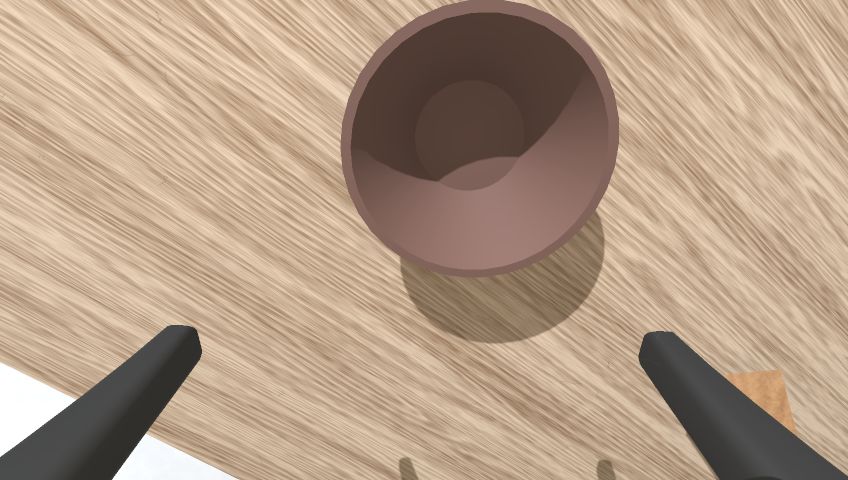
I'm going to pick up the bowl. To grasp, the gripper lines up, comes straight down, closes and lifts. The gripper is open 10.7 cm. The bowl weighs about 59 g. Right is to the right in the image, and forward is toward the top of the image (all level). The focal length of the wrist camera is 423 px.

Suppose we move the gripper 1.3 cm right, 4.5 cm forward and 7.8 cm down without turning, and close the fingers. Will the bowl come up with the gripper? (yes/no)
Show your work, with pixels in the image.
Open fingertips: [312, 105] and [604, 109]
Their height above the table: 2.1 cm
Way in: clear.
The fingers overlap it by 1.6 cm from their tips.
Width at the pads: 9.1 cm
Once gripped, the pads press on it about 10° from head-on.
Weight: about 59 g
Center of mass: [472, 144], 1.4 cm horizontally from the middle of where it's gripped
The pads can hold that.
Answer: yes
